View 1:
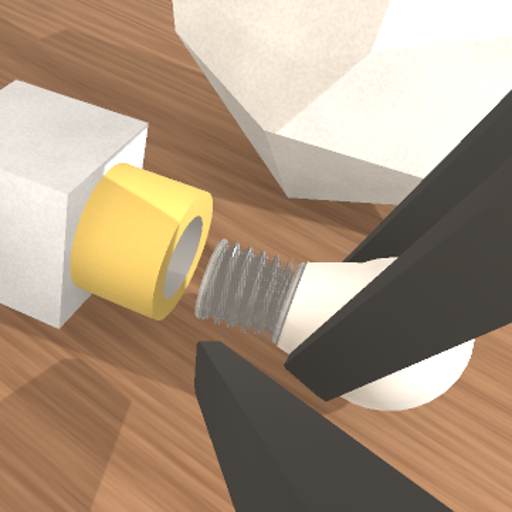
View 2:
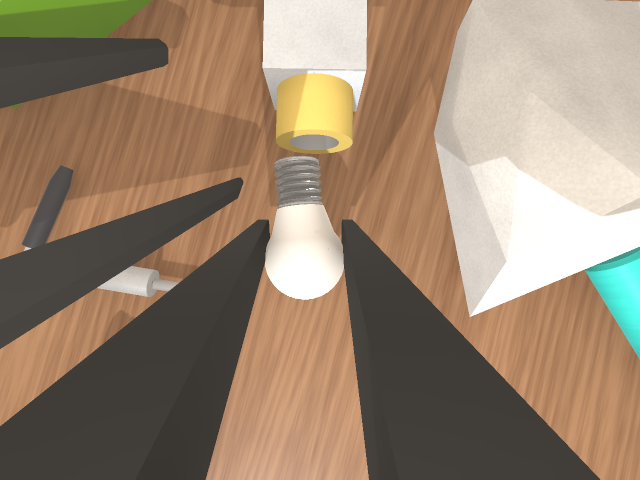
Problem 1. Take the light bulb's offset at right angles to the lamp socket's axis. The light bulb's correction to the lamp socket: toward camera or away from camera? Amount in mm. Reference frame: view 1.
Away from camera, 6.5 mm.
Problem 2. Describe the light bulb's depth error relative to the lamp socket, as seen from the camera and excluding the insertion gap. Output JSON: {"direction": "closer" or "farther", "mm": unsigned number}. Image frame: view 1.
{"direction": "closer", "mm": 6.5}
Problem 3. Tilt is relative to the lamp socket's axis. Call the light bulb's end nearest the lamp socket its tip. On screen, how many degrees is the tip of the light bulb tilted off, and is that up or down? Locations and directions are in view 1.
3.7°, down
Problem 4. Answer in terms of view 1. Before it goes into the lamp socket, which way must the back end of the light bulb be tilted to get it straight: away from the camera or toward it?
The back end must be tilted 4.6° toward the camera.
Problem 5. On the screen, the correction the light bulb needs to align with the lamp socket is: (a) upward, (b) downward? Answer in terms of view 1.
(a) upward
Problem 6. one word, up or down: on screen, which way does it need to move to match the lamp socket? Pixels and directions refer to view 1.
up
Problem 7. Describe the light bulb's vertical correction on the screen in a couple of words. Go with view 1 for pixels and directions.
Move it up
